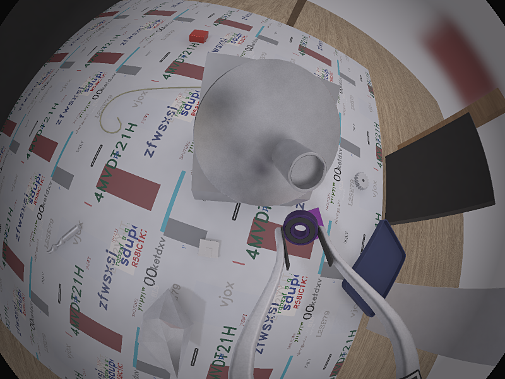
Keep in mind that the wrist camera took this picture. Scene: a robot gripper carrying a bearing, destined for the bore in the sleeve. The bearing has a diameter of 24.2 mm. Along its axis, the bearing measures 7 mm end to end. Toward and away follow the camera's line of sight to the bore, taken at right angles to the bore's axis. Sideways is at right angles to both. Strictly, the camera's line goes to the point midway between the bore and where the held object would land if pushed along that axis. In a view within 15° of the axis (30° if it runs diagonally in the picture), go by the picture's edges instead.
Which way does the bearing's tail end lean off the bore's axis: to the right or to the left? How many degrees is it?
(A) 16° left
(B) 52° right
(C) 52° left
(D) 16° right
A
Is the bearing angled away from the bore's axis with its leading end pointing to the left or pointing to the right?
Right
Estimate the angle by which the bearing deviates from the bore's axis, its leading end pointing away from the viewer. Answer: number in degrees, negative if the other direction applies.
+23
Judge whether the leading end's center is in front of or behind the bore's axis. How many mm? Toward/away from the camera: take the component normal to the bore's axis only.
Behind, 22 mm
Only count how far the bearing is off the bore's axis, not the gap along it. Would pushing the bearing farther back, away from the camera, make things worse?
Yes
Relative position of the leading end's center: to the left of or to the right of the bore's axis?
Left
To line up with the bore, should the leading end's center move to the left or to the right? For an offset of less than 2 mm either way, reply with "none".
Right
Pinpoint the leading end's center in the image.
(300, 225)
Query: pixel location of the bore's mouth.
(308, 173)
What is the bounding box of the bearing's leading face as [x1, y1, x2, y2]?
[284, 209, 318, 239]
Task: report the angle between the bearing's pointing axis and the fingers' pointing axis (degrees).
20°
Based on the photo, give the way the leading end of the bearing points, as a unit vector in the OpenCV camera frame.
[0.30, -0.33, 0.89]
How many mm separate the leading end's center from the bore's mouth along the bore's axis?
12 mm
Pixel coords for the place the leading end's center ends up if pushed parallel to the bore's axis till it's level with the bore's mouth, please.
(294, 215)
